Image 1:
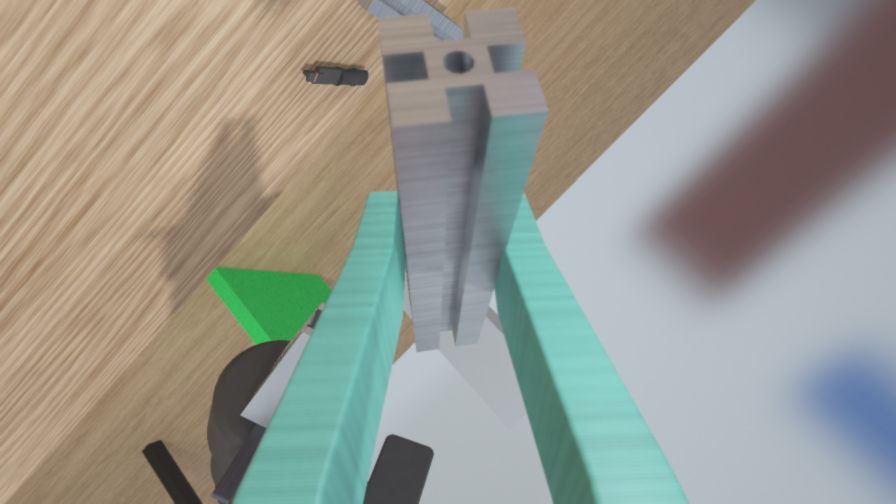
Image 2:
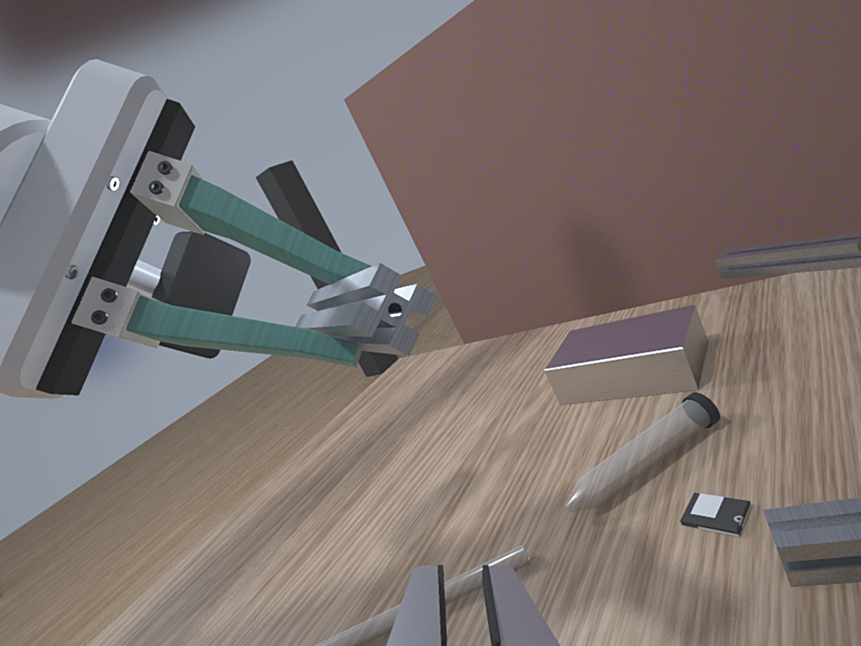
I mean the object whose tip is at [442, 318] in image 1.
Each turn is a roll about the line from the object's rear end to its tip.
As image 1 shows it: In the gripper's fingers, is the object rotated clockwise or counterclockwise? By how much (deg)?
Counterclockwise, 7 degrees

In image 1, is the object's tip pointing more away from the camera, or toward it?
Away
